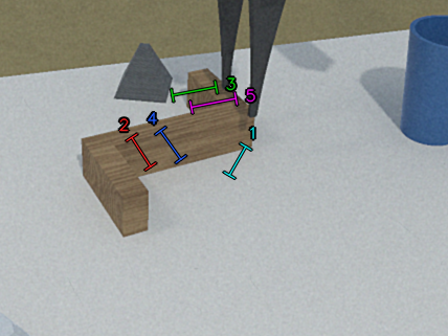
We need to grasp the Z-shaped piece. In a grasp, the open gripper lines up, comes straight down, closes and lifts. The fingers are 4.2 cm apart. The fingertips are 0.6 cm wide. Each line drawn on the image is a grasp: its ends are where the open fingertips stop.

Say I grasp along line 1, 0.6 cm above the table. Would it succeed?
No
